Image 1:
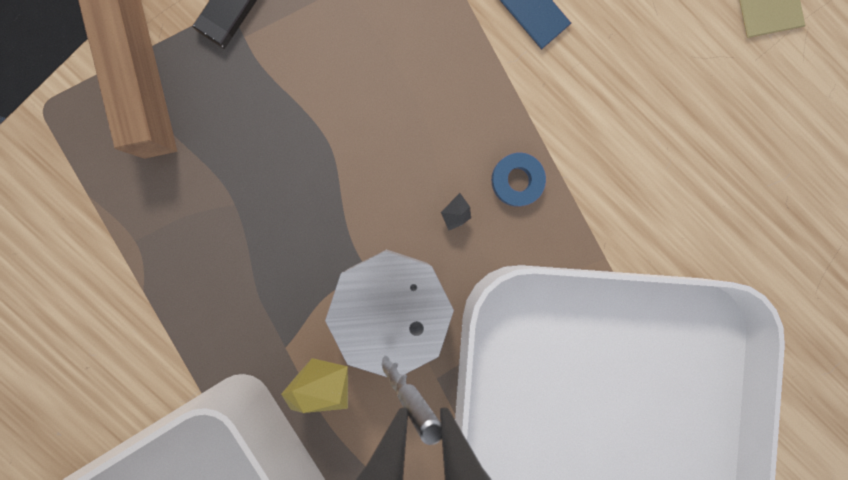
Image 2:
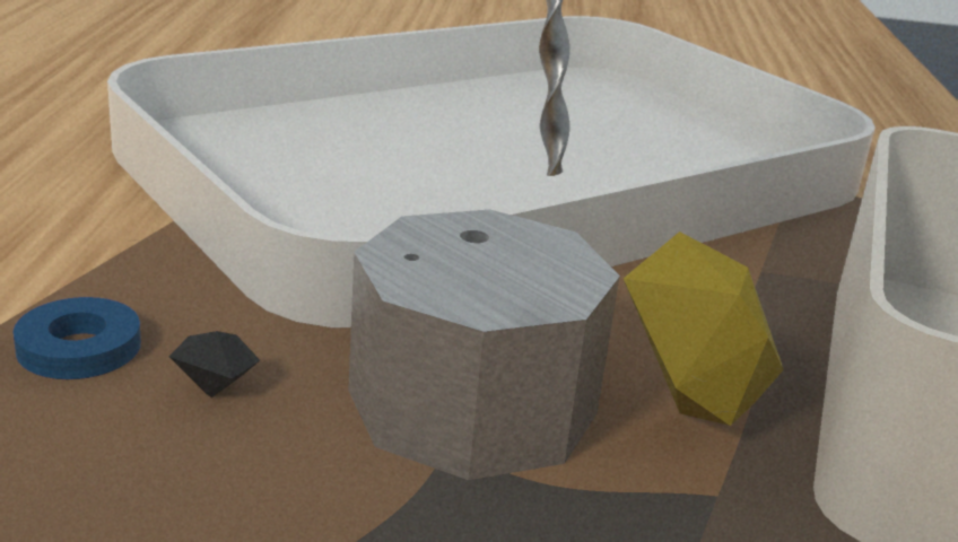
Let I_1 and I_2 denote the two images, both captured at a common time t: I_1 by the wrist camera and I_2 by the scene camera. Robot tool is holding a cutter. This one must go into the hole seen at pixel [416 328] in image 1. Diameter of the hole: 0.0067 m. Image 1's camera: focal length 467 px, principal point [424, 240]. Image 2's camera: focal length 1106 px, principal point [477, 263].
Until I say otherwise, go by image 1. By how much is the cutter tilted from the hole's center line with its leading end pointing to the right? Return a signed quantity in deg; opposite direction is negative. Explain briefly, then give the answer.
Leading end at [387, 362]
50 mm back along its center line: [414, 405]
If it were straight, that would be at [384, 406]
The difference has a component of 30.1 px to the right
At about 3.34 px/mm, that's 30.1 / 3.34 = 9.0 mm
Its back end leans asin(9.0 / 50) = 10° that way, so its leading end points to the left
Answer: -10
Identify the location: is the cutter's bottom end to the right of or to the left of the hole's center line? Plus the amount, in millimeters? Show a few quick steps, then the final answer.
Leading end at [387, 362], hole at [416, 328]
Gap along the axis ≈ 18.2 mm
Pushed straight in, it lands at [388, 351]
Its miss has a component of 28.3 px to the left
Scale that way ≈ 2.25 px/mm
Offset = 28.3 / 2.25 = 12.6 mm
Answer: left, 12.6 mm
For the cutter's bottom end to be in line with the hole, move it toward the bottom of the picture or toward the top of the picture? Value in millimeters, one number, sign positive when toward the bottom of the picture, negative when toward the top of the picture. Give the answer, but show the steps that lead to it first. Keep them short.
Leading end at [387, 362], hole at [416, 328]
Gap along the axis ≈ 18.2 mm
Pushed straight in, it lands at [388, 351]
Its miss has a component of 22.6 px toward the bottom of the picture
Scale that way ≈ 2.25 px/mm
Offset = 22.6 / 2.25 = 10.0 mm
Answer: -10.0
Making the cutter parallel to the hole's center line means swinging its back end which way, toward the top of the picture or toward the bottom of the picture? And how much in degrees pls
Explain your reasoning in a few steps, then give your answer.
Leading end at [387, 362]
50 mm back along its center line: [414, 405]
If it were straight, that would be at [384, 406]
The difference has a component of 0.6 px toward the bottom of the picture
At about 3.33 px/mm, that's 0.6 / 3.33 = 0.2 mm
Its back end leans asin(0.2 / 50) = 0° that way
Answer: 0 degrees
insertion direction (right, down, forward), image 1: [-0.06, 0.00, 1.00]
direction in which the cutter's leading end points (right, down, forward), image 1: [-0.24, 0.00, 0.97]
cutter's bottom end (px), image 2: [554, 172]
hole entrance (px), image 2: [474, 236]
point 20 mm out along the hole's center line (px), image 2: [482, 153]
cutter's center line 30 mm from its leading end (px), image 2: [554, 30]
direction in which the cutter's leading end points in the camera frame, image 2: [0.03, 0.95, 0.32]
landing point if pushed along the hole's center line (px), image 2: [545, 248]
